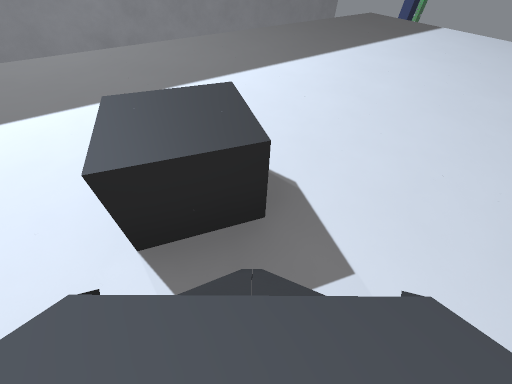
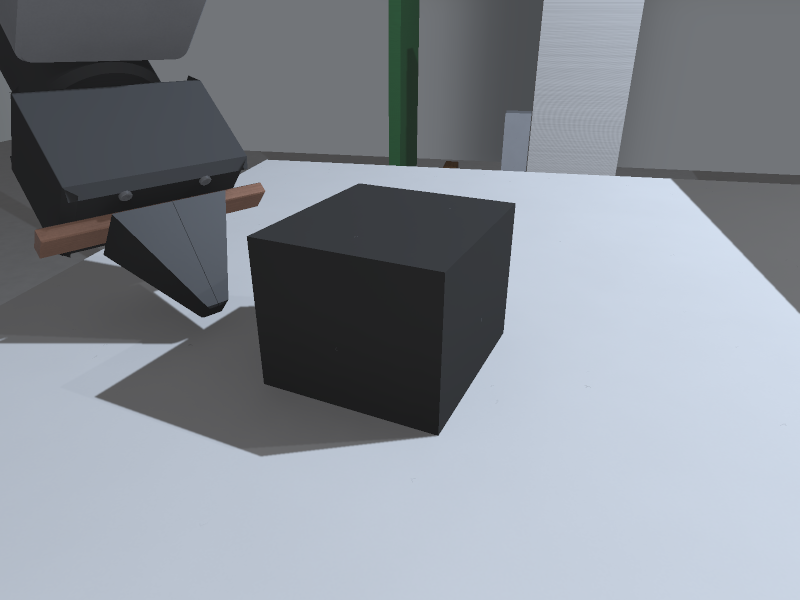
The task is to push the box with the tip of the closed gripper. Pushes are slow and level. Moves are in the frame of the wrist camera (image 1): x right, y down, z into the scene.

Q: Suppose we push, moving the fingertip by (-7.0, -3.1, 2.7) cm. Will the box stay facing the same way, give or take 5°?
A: No
